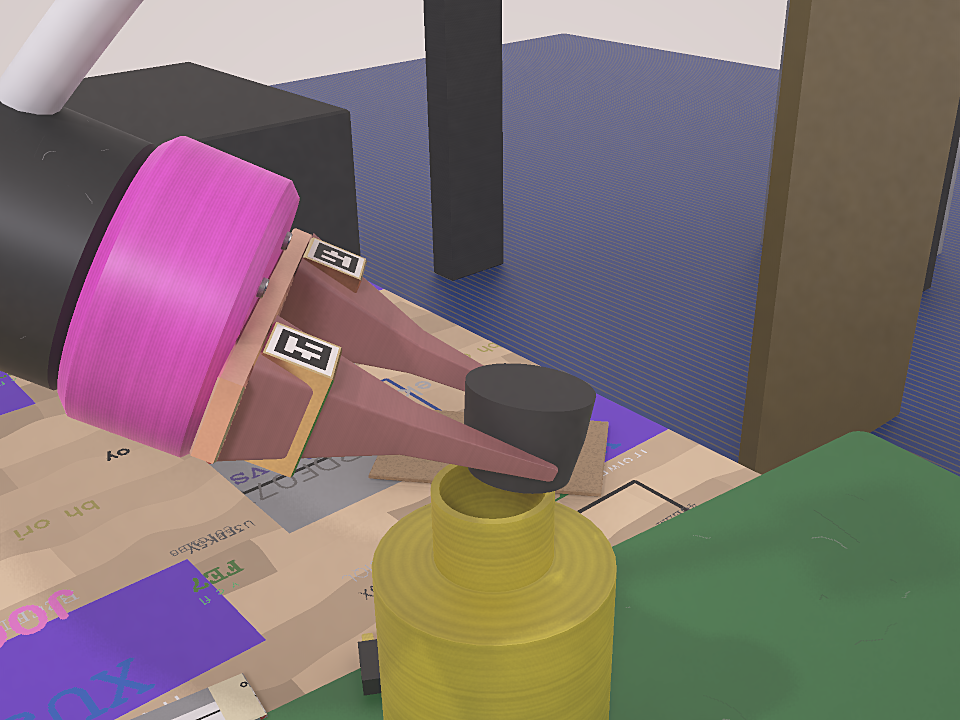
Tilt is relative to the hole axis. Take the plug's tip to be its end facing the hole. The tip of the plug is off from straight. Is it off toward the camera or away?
toward
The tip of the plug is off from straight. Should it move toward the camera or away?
away
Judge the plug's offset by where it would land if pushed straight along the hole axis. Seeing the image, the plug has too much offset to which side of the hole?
The right
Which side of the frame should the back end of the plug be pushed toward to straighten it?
Left
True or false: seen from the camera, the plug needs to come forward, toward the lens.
False
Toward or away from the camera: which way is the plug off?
Toward the camera
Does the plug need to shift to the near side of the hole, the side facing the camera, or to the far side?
far
